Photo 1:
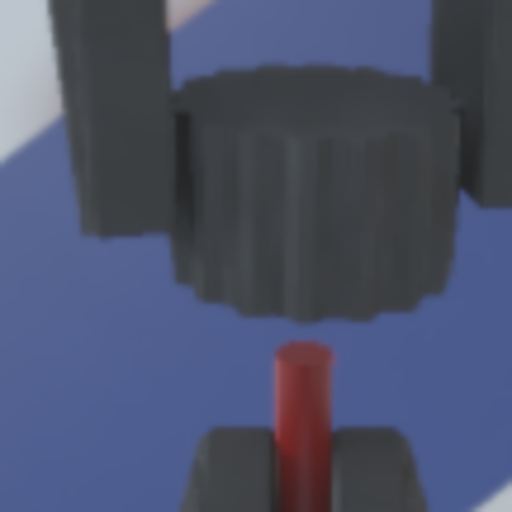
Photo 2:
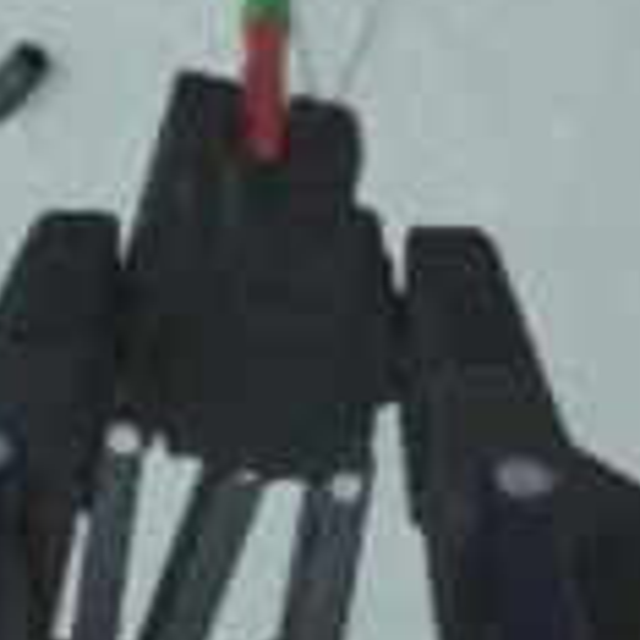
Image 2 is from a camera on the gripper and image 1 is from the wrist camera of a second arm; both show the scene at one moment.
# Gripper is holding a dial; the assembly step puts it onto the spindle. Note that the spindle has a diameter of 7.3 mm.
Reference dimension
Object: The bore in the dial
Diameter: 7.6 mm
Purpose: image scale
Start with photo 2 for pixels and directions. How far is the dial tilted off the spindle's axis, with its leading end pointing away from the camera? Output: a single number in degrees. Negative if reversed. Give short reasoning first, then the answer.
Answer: If it were straight, the dial would be seen about 28° from end-on
It's seen about 29° from end-on
Its back end leans 29 - 28 = 1° further from the camera, so its leading end points nearer to the camera
Final answer: -1

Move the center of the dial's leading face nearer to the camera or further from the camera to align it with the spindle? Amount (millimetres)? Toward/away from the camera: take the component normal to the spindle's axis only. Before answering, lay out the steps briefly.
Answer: Photo 2: leading end at (257, 272), spindle at (259, 200)
Photo 1: leading end at (311, 266), spindle at (304, 353)
Let g be the gap along the axis, d the offset away from photo 2's camera, and s the offset to the right in photo 2
s ≈ 0.1 mm
In photo 2 it looks 8.9 mm out along the axis: 0.43 g + 0.9 d = 8.9
In photo 1 it looks 10.2 mm out along the axis: 0.9 g - 0.42 d + 0.09 s = 10.2
Solving: g = 13.0 mm, d = 3.7 mm
Final answer: nearer, 3.7 mm

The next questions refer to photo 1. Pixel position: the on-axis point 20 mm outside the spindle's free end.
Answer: (304, 200)

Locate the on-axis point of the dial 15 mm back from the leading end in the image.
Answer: (314, 141)

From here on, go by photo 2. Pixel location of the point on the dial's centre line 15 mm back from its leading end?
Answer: (259, 336)

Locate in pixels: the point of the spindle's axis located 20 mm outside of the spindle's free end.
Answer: (257, 274)

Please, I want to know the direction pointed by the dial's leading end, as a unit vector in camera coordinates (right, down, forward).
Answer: [0.01, -0.43, 0.90]

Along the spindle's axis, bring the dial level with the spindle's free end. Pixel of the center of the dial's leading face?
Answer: (259, 225)

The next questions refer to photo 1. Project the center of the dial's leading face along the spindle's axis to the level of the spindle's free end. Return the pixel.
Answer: (310, 365)

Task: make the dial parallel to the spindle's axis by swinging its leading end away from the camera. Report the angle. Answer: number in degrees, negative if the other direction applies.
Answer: 0

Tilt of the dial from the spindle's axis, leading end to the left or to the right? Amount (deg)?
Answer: left, 1°
